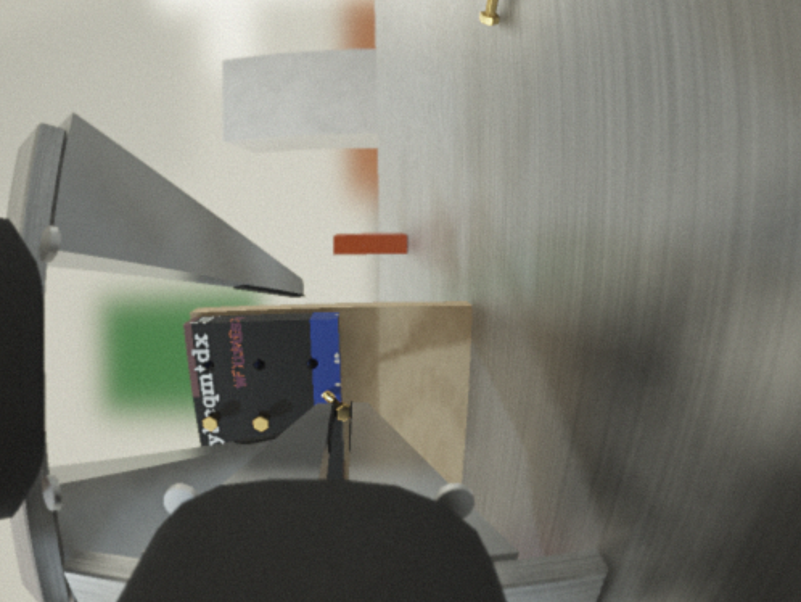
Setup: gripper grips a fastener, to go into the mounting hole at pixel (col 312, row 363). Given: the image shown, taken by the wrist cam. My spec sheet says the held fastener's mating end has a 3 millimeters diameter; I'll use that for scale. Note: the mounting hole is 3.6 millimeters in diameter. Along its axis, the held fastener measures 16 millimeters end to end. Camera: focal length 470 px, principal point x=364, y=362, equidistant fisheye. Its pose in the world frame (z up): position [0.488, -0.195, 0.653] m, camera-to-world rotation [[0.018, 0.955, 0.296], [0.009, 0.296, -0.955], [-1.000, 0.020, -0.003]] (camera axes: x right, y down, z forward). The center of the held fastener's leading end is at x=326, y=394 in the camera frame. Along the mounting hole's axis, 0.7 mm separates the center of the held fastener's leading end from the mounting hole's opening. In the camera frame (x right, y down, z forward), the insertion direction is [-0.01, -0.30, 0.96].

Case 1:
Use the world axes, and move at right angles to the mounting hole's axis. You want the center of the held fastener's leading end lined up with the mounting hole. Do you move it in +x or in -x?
-x
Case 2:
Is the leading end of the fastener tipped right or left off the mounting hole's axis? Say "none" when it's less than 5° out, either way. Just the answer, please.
Left
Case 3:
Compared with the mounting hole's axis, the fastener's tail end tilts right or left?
Right
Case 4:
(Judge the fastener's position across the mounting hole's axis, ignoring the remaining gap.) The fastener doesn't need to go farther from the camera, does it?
No, it doesn't.
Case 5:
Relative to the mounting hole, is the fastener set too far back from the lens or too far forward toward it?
Too far back from the lens, 8.7 mm.
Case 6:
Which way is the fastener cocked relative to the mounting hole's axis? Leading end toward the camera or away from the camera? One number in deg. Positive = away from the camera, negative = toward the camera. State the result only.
7
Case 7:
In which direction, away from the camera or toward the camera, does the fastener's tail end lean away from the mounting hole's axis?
Toward
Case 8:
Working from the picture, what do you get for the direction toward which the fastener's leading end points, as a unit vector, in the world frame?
[0.01, -0.93, 0.37]
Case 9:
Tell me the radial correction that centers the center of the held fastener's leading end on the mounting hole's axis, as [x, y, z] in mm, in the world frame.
[-10.2, 0.0, 4.1]
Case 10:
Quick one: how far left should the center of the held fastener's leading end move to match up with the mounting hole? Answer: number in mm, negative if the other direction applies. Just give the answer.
6.7
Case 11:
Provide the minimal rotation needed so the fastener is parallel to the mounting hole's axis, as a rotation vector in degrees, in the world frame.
[22, 0, 0]
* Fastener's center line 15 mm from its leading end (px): x=342, y=411
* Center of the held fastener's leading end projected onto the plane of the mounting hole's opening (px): x=326, y=394
